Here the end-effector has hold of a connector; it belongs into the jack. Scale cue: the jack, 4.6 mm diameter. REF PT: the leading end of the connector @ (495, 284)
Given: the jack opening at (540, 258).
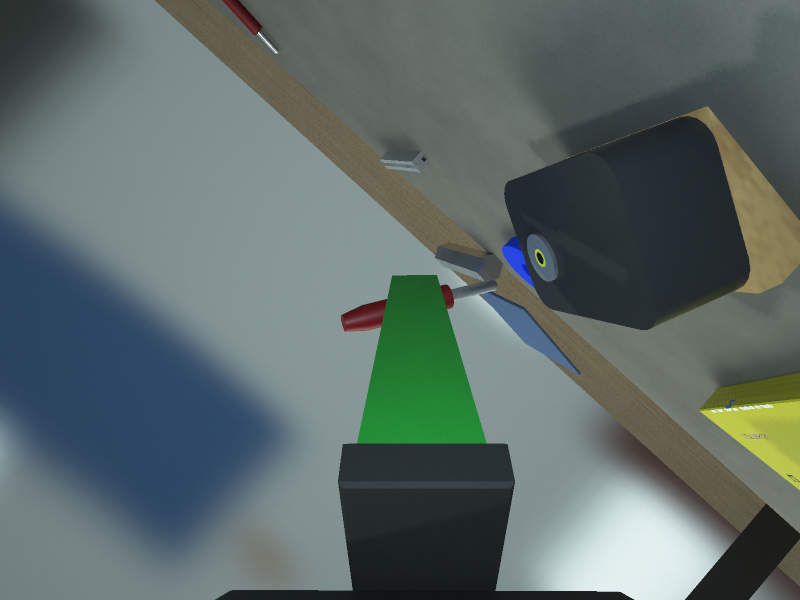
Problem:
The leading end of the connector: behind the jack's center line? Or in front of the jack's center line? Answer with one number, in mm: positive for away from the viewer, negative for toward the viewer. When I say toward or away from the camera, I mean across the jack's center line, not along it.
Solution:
-3.4

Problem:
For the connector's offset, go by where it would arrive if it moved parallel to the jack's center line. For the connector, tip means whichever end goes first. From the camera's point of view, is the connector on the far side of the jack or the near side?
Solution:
The near side

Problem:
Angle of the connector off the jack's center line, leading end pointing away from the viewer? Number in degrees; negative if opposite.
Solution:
10.9

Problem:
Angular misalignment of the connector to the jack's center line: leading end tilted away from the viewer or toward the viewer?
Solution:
away

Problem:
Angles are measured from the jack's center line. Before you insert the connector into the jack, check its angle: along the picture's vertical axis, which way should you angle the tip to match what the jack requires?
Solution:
Up

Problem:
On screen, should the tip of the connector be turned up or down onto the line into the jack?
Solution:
up
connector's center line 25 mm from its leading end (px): (428, 301)
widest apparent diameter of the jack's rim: 13 px
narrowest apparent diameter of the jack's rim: 5 px
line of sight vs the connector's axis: 61.4 degrees

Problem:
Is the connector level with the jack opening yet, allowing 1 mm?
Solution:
no
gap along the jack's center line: 19.9 mm
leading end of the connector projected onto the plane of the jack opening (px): (546, 262)
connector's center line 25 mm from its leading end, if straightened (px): (428, 312)
